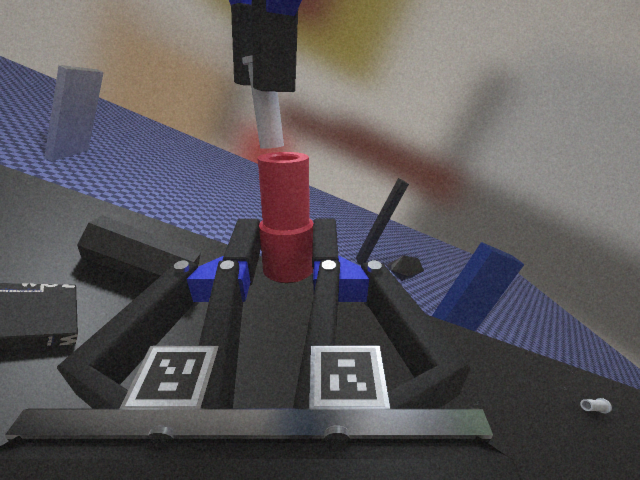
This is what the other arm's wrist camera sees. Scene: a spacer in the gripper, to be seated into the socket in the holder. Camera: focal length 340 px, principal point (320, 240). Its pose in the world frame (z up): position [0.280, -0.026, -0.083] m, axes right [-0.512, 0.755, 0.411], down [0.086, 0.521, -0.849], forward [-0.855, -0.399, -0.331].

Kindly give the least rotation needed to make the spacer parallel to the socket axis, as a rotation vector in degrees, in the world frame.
[-5, -1, 1]
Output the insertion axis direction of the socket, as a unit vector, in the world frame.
[-0.29, 0.30, -0.91]
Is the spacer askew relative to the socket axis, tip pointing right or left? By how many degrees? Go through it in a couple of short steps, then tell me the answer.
Tip at (272, 146)
20 mm back along its center line: (264, 93)
If it were straight, that would be at (268, 92)
The difference has a component of 4.1 px left
At about 2.64 px/mm, that's 4.1 / 2.64 = 1.6 mm
Its tail end leans asin(1.6 / 20) = 5° that way, so its tip points right
=> 5° right
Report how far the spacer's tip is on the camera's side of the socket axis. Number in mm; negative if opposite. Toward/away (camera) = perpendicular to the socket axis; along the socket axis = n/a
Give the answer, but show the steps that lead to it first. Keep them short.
Tip at (272, 146), socket at (283, 157)
Gap along the axis ≈ 1.5 mm
Pushed straight in, it lands at (272, 150)
Its miss has a component of 6.9 px farther from the camera
Scale that way ≈ 0.52 px/mm
Offset = 6.9 / 0.52 = 13.3 mm
=> -13.3
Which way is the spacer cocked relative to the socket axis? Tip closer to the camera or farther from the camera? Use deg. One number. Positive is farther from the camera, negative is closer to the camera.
-3
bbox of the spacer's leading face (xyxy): [260, 144, 284, 148]
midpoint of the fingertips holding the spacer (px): (262, 87)
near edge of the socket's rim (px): (283, 160)
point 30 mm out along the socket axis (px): (279, 67)
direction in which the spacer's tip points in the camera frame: [0.08, 0.92, 0.39]
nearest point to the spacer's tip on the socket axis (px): (283, 152)
